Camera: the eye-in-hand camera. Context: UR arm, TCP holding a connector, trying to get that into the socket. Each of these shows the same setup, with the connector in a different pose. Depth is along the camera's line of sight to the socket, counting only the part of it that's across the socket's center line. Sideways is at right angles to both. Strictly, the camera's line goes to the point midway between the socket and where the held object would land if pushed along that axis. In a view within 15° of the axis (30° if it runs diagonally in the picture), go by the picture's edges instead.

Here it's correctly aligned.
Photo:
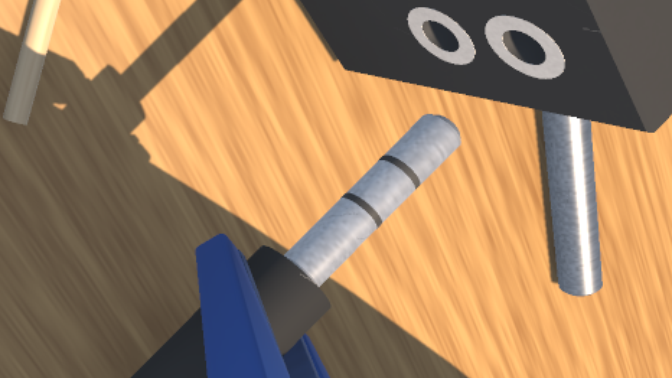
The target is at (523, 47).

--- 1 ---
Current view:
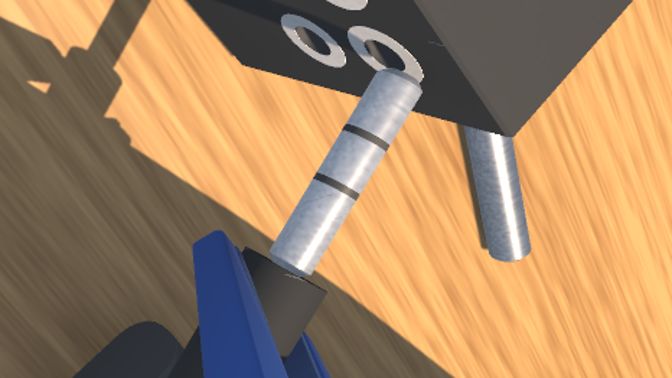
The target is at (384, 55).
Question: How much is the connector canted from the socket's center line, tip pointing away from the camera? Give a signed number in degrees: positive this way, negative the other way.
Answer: -9
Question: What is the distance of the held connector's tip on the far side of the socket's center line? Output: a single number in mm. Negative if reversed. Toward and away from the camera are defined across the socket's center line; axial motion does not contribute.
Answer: -3.4

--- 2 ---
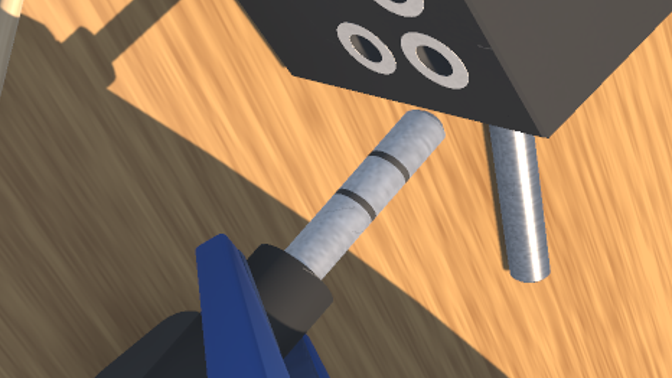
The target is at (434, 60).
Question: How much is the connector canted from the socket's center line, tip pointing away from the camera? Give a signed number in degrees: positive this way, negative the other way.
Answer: 6
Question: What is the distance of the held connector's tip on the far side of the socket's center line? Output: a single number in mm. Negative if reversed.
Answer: -7.5

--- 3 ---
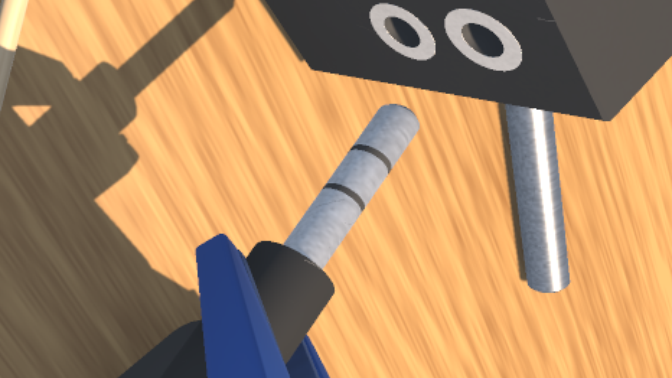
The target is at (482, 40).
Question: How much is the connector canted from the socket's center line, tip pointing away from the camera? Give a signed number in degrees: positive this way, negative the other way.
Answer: 9
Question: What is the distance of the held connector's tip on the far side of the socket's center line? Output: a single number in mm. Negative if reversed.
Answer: 6.0

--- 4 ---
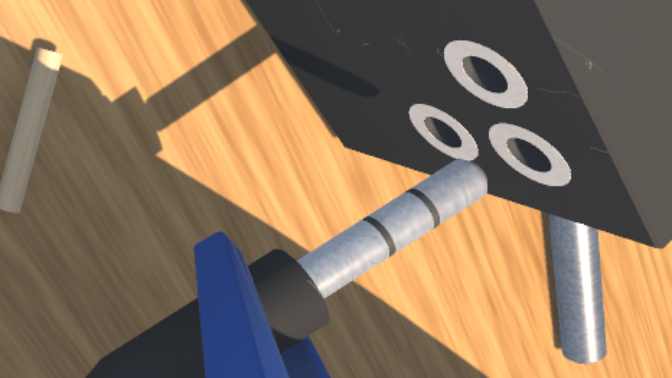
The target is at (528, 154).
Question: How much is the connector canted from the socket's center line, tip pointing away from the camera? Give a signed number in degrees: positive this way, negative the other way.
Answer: 7
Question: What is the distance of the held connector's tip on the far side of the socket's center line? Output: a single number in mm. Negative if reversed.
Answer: 4.0

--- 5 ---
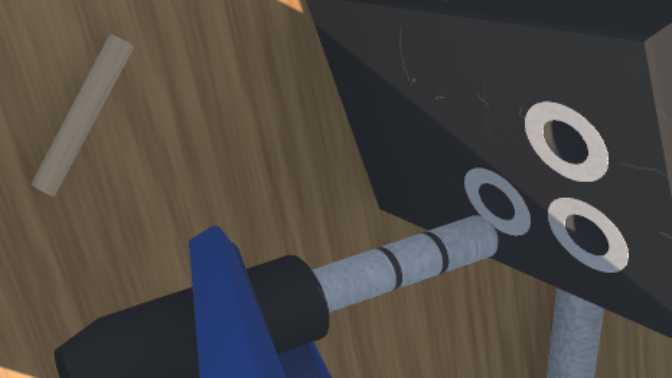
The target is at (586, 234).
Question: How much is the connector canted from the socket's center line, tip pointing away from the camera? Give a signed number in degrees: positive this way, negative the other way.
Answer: 9
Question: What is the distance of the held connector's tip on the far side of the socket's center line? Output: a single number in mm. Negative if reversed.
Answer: 8.0

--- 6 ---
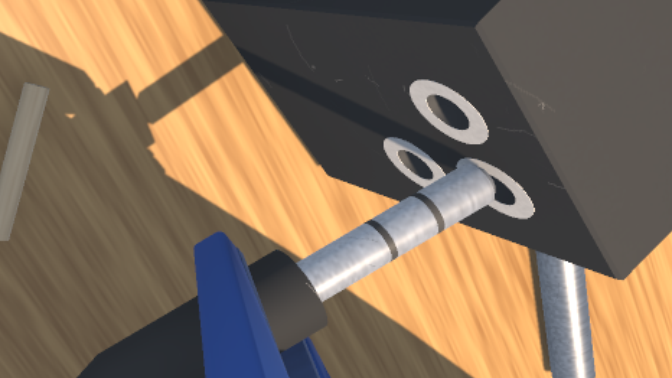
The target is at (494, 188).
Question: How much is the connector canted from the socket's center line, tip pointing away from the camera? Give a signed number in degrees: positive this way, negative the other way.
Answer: 5
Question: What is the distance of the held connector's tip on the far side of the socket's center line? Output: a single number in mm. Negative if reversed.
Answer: -1.7

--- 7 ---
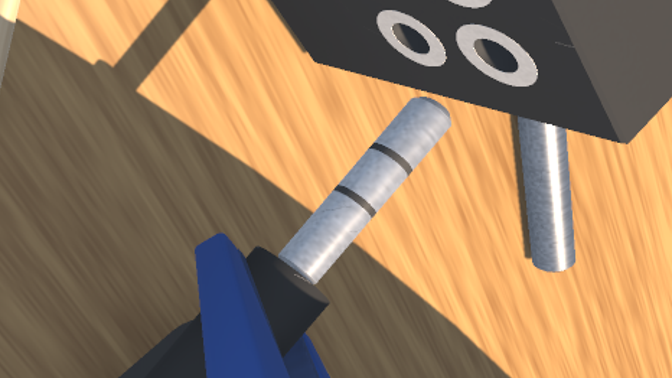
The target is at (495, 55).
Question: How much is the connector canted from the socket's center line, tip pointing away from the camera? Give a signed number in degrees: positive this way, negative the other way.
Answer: -3
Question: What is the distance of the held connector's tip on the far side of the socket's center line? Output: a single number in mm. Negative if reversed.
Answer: 1.1
